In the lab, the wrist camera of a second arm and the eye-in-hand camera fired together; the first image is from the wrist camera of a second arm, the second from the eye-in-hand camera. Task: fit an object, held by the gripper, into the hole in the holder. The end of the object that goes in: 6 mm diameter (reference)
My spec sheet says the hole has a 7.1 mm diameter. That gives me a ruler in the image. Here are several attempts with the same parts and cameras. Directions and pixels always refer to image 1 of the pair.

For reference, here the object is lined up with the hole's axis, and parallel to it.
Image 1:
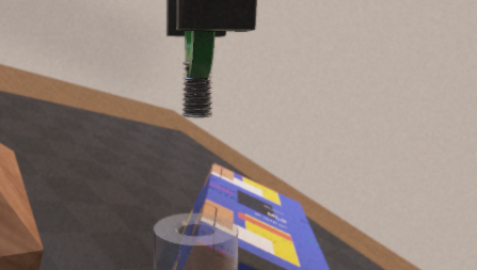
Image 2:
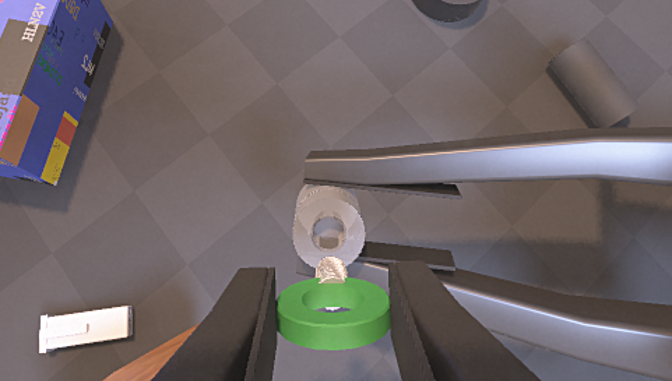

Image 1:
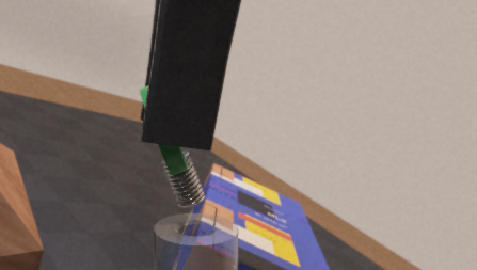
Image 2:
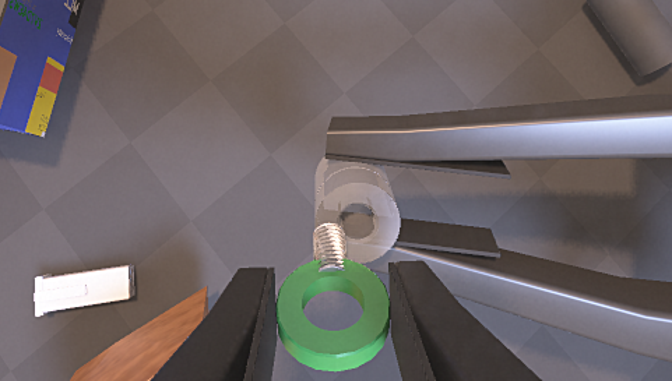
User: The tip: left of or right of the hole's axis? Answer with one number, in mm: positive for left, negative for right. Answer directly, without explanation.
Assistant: 0.9
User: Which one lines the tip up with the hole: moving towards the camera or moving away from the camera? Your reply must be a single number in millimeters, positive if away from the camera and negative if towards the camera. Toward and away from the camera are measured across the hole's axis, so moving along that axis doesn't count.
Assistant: -5.5
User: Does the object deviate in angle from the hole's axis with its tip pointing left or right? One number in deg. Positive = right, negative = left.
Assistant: 21
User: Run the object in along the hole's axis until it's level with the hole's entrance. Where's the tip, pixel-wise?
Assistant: (191, 217)
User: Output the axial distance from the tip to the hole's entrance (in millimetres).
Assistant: 3.5

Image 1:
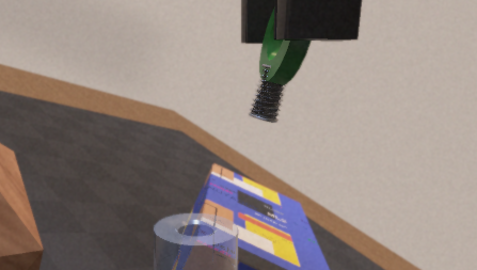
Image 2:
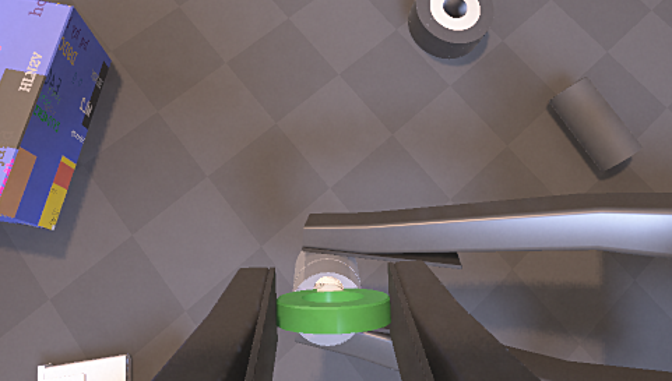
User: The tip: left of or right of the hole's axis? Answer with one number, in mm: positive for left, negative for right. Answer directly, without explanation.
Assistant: -12.4
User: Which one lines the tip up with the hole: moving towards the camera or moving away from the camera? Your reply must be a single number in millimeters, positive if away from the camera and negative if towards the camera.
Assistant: -2.4
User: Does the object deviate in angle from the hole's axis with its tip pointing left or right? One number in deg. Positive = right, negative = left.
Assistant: -14
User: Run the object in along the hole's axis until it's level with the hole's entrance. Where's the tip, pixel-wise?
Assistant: (259, 226)
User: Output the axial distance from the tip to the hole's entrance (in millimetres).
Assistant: 21.4

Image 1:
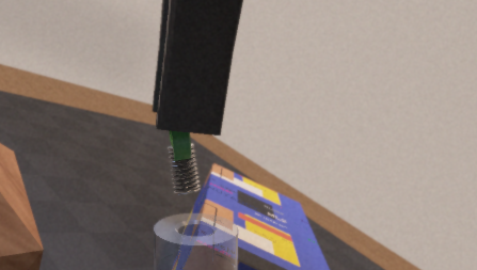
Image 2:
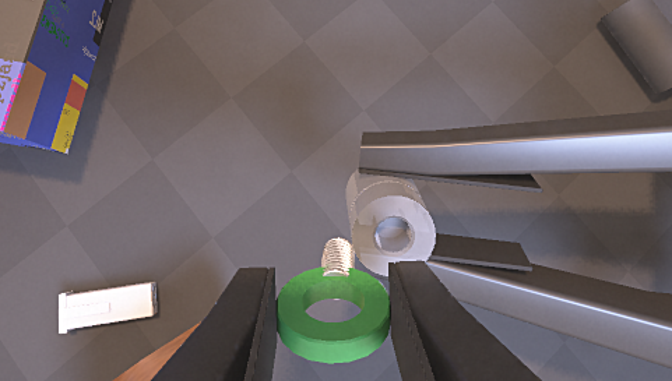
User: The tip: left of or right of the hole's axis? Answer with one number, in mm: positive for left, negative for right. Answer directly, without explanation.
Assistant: 1.9
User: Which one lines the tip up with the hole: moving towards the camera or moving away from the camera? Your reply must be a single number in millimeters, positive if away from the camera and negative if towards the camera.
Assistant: -10.7
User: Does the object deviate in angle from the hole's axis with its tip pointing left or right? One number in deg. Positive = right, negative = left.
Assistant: 9
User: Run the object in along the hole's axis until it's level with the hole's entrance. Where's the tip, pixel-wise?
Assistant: (187, 209)
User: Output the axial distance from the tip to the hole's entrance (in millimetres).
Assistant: 4.0

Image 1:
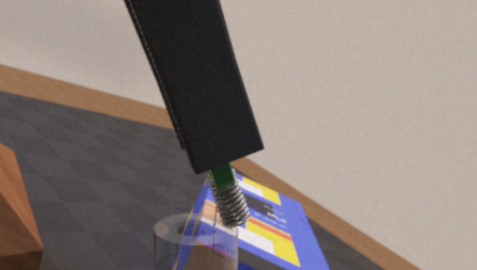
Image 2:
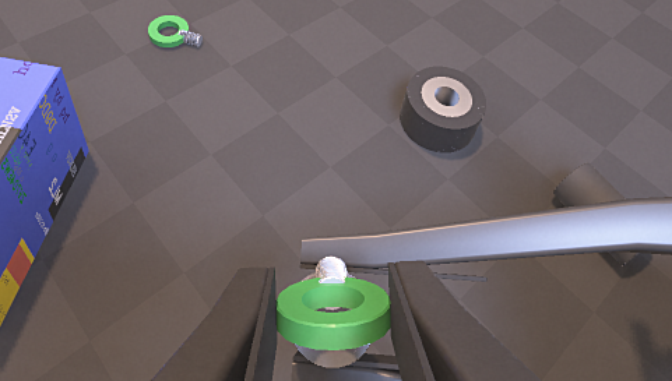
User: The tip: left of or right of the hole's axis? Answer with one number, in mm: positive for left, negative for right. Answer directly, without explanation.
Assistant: -8.0
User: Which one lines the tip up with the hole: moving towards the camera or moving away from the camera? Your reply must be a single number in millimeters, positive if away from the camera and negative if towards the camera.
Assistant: -1.5
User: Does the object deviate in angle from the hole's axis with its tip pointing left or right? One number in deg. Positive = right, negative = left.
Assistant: 20
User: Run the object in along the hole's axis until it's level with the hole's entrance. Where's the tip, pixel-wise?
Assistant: (236, 226)
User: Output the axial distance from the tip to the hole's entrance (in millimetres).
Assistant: 1.1

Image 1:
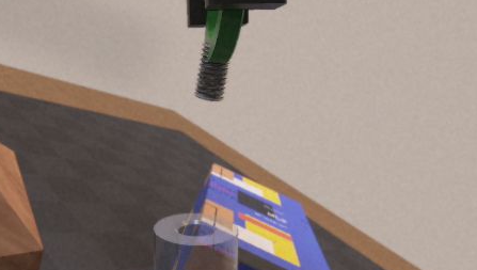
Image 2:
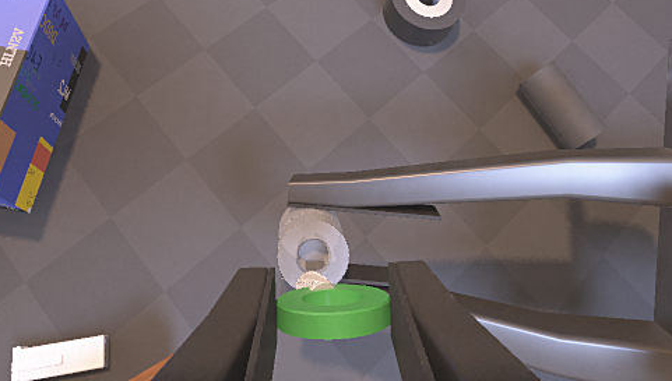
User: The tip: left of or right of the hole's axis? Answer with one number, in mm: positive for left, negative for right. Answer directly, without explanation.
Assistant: -2.1
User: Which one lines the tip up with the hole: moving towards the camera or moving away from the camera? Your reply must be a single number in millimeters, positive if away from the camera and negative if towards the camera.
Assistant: -1.9
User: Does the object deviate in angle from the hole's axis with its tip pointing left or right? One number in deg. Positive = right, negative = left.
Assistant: -9
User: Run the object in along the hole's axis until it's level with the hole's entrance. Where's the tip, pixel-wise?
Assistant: (206, 224)
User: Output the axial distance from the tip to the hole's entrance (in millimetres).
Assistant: 25.4
